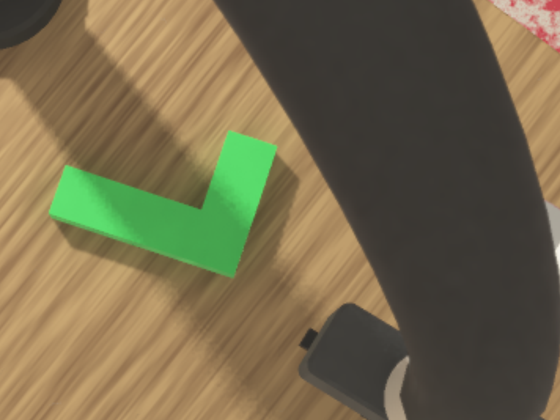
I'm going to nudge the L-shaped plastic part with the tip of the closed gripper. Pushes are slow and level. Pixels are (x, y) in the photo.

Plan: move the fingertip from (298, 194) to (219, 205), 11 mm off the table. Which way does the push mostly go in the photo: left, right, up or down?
left

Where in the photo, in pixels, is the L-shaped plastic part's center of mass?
(177, 209)

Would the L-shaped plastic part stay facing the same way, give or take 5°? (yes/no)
yes
